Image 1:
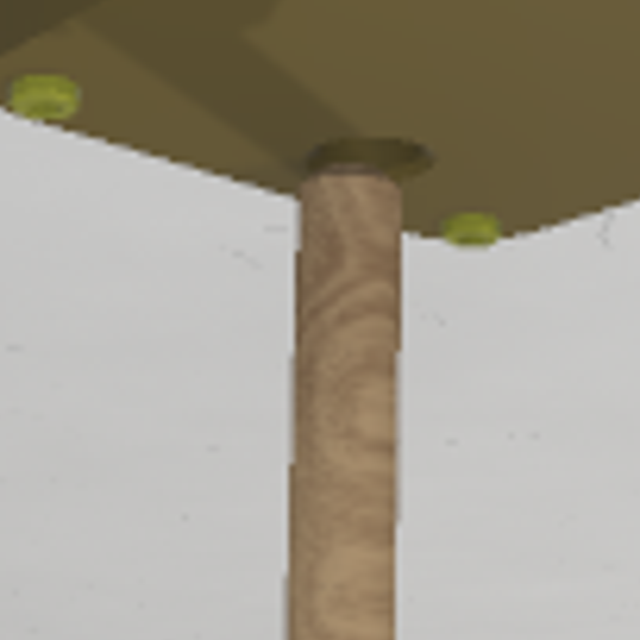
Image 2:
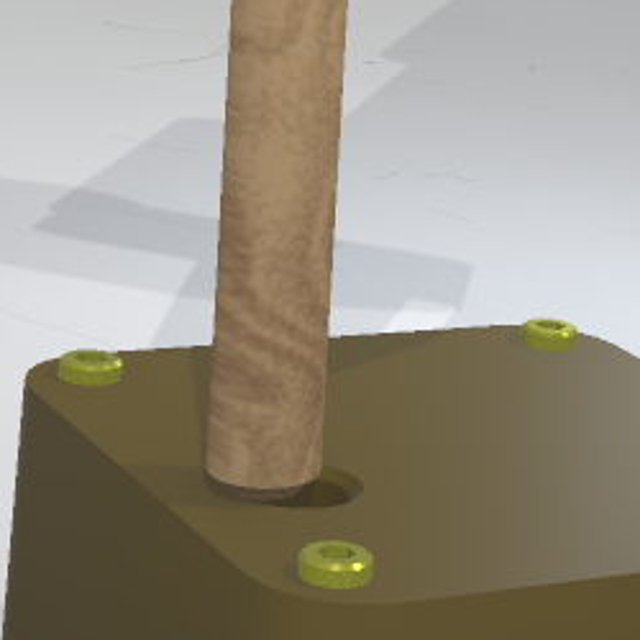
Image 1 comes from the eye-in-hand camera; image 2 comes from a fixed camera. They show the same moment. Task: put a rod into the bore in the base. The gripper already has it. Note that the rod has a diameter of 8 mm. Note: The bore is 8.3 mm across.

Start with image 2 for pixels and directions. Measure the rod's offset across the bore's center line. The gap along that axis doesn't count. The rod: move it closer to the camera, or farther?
Farther
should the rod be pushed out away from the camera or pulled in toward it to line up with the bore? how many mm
pushed out away from the camera, 1.7 mm
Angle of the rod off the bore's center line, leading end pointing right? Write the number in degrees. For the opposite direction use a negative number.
2
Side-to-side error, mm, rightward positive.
-2.1 mm
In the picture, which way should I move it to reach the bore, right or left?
right
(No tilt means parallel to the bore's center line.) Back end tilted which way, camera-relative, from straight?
Toward the camera.
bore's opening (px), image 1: [369, 160]
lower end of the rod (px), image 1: [350, 174]
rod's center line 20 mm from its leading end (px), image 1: [344, 432]
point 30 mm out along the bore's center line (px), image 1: [371, 556]
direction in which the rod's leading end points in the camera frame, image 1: [0.02, -0.98, 0.20]
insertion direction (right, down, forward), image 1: [0.00, -0.97, 0.24]
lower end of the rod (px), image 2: [262, 485]
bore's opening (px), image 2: [293, 483]
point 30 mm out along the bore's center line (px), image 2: [332, 63]
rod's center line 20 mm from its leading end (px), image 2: [278, 205]
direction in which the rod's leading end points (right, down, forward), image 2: [-0.06, 0.99, 0.10]
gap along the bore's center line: 0.3 mm
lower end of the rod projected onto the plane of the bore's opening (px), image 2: [262, 489]
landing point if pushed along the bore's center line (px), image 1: [350, 171]
